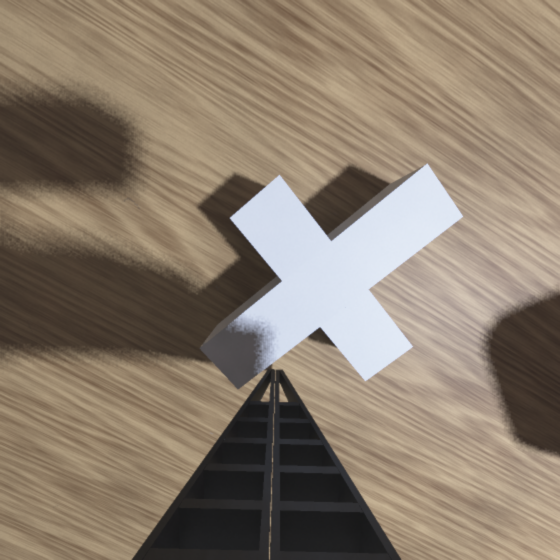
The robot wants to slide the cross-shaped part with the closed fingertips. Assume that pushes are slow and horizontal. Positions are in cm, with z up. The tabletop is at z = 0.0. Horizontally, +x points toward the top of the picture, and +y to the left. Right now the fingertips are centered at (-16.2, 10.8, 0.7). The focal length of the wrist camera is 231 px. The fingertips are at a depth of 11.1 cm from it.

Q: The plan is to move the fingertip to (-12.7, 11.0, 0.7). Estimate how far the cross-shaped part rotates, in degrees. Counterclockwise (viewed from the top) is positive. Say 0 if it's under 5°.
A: -24
